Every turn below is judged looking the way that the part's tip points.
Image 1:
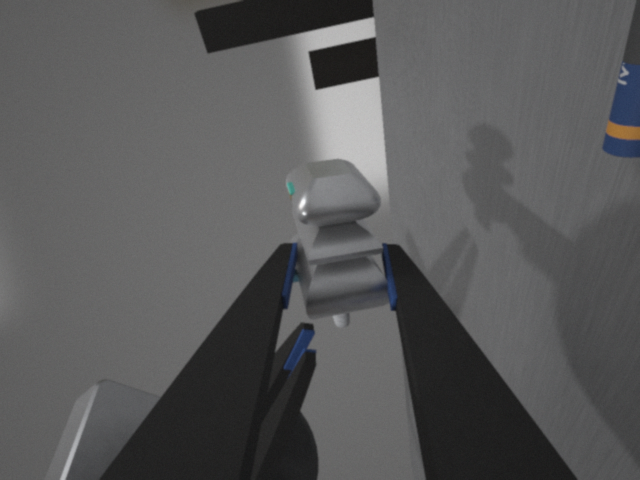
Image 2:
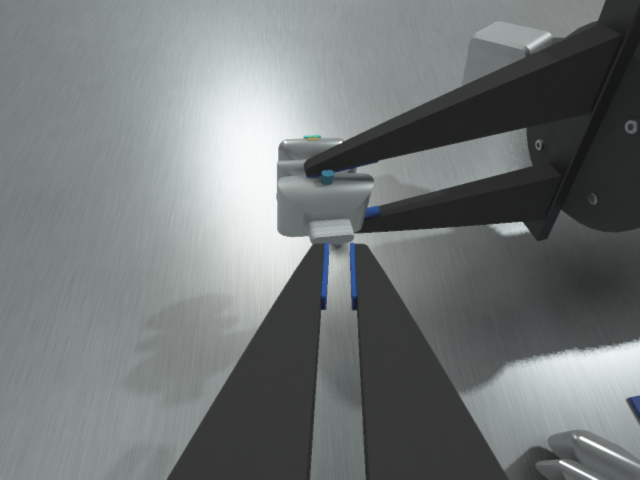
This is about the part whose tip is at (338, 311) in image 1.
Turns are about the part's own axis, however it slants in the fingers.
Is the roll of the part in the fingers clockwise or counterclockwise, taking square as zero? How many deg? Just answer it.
Counterclockwise, 14°
